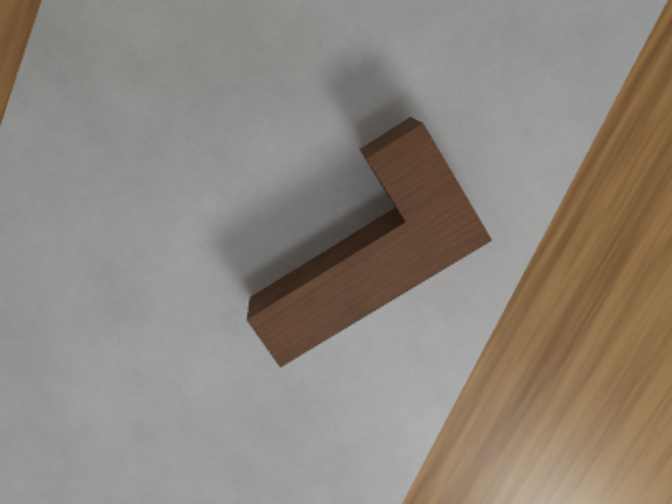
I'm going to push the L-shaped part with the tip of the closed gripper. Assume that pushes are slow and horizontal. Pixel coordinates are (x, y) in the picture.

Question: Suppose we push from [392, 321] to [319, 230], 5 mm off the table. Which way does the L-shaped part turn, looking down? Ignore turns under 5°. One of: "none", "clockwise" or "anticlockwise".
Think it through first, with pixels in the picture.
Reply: In the picture, it goes mostly up.
The center of mass is at [374, 247]. Projected to the push's height, it's at [371, 242].
The push's line passes left of the center of mass.
Pushing up, left of the center of mass, turns it clockwise.
Answer: clockwise
